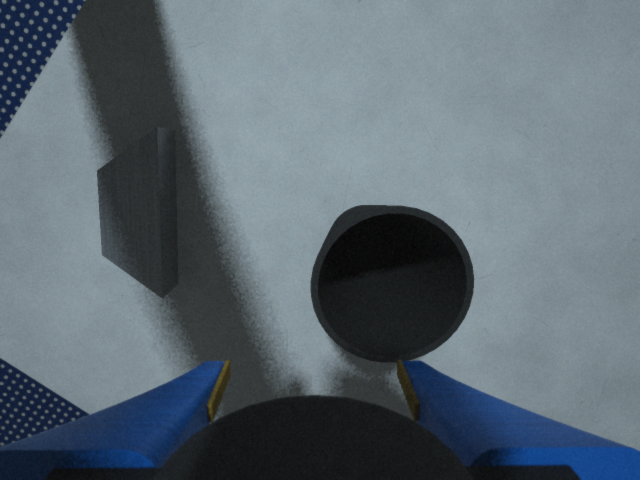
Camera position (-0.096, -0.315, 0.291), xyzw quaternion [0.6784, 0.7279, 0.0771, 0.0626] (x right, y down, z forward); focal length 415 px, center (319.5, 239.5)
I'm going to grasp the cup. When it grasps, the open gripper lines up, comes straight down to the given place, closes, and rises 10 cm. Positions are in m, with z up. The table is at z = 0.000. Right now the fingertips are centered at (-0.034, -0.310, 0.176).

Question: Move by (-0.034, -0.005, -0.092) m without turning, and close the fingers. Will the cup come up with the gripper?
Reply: No

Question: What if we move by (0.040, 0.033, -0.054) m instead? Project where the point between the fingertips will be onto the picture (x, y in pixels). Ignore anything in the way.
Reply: (380, 392)

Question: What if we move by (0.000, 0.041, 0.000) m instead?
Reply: (449, 375)

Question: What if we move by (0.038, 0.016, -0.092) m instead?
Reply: (339, 348)
